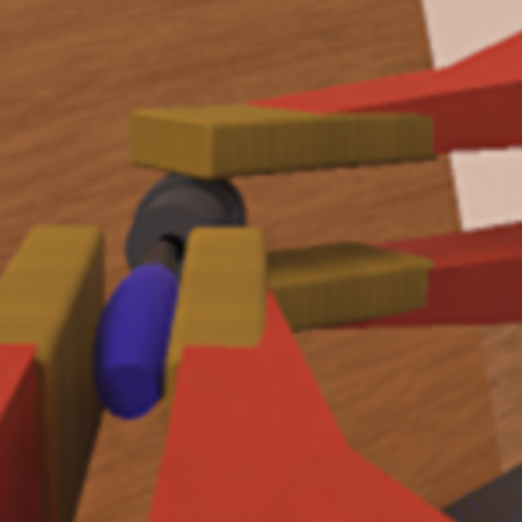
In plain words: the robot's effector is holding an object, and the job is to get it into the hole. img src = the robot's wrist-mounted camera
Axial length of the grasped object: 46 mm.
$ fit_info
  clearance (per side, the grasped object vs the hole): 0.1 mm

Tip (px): [161, 255]
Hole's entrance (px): [171, 250]
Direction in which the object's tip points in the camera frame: [0.00, -0.31, 0.95]
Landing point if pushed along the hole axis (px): [171, 242]
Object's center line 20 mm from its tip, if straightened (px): [132, 293]
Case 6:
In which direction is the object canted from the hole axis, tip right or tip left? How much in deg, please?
Left, 5°
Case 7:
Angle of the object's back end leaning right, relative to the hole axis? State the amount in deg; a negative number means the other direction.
5
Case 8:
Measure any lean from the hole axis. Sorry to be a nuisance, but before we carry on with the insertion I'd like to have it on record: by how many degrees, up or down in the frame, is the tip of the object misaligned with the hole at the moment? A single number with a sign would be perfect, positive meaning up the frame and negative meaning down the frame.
+3°
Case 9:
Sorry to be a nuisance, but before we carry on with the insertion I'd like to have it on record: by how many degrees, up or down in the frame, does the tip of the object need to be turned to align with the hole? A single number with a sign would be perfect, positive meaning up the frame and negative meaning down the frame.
-3°
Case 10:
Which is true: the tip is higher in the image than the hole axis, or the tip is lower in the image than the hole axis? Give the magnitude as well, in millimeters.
Higher, 1 mm
